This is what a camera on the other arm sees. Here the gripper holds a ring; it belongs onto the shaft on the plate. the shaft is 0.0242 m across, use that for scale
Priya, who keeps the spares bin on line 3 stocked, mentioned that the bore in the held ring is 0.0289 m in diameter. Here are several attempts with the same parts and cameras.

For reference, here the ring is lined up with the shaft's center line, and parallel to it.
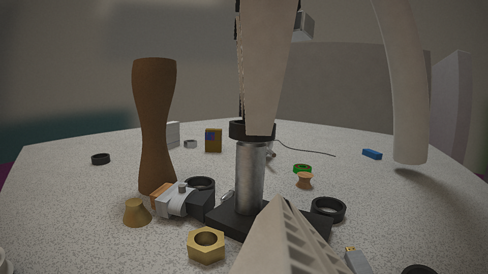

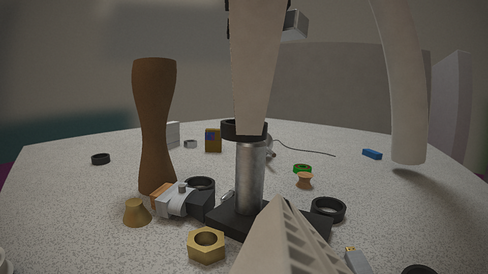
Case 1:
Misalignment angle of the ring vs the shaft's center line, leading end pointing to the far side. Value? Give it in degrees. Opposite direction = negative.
2
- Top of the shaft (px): (251, 141)
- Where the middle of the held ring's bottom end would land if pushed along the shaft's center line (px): (243, 141)
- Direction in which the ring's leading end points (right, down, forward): [-0.04, 0.97, 0.23]

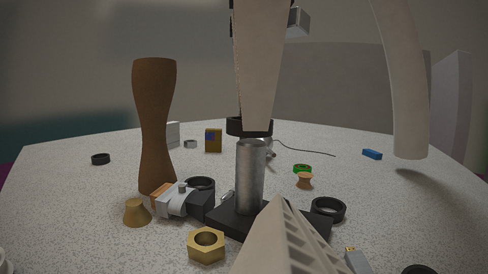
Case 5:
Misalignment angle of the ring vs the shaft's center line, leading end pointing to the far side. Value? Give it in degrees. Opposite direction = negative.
0
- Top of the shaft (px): (251, 141)
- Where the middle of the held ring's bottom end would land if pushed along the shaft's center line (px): (248, 141)
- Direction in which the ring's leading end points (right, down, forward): [-0.04, 0.98, 0.20]

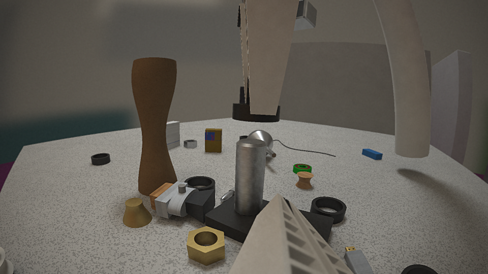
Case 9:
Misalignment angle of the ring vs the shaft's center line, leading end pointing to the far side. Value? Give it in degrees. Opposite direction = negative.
0
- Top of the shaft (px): (251, 141)
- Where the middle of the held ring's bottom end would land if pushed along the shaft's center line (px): (254, 141)
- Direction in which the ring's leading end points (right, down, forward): [-0.05, 0.98, 0.20]
